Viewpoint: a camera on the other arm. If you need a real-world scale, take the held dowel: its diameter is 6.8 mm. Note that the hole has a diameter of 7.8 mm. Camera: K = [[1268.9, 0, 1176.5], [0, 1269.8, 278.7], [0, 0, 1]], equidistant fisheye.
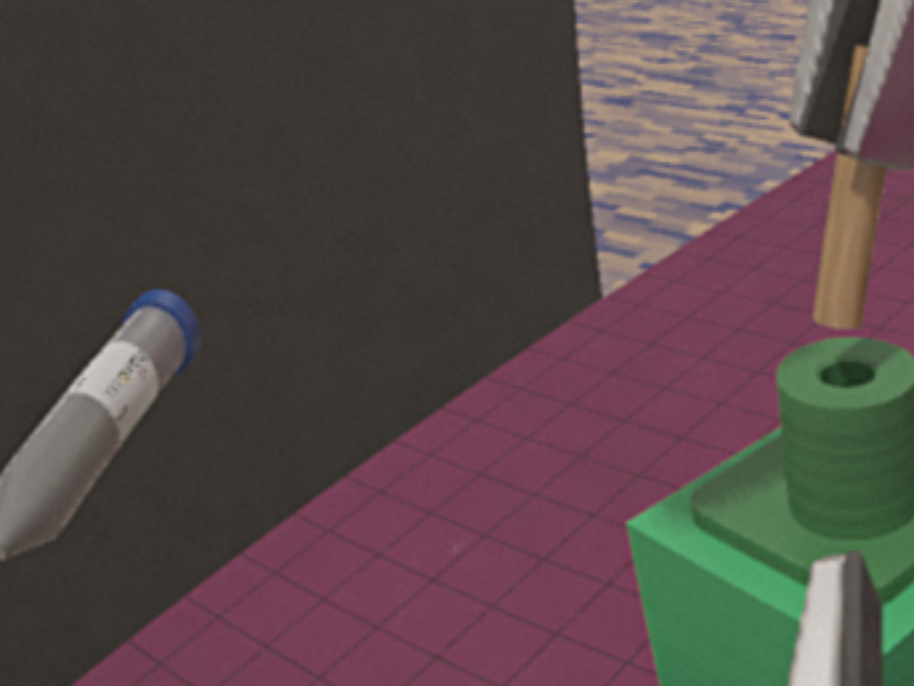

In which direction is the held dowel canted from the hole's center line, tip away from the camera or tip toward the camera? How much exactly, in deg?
Toward, 11 degrees
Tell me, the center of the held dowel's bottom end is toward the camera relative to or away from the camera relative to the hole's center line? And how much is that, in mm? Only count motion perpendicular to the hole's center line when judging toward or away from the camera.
Toward, 1.1 mm
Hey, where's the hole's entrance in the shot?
(847, 371)
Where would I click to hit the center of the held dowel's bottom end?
(837, 320)
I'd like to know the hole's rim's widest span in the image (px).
56 px
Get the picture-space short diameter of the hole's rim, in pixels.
28 px
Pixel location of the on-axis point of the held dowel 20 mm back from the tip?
(859, 175)
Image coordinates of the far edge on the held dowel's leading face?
(836, 313)
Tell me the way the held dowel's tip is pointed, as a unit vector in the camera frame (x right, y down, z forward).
[-0.21, 0.96, 0.20]
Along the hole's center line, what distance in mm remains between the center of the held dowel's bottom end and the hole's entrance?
8.4 mm
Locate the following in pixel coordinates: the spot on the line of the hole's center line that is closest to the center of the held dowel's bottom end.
(844, 316)
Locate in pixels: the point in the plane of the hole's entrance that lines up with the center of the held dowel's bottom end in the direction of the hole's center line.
(840, 375)
